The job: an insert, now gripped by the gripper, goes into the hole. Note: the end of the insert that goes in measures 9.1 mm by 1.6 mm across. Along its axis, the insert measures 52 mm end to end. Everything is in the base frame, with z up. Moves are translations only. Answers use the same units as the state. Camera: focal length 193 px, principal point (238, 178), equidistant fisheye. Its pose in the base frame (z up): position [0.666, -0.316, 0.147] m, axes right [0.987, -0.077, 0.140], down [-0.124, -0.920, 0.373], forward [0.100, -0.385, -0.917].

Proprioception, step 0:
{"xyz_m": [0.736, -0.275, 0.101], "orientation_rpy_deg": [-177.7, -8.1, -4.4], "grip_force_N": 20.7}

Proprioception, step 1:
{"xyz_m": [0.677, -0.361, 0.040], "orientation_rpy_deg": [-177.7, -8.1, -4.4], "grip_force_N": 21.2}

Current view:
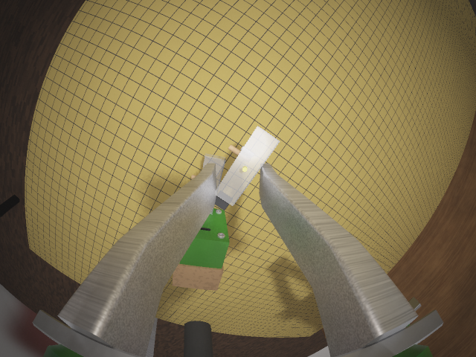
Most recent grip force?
21.2 N

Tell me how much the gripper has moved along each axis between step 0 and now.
[-0.059, -0.086, -0.061]

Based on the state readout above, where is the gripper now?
[0.677, -0.361, 0.040]
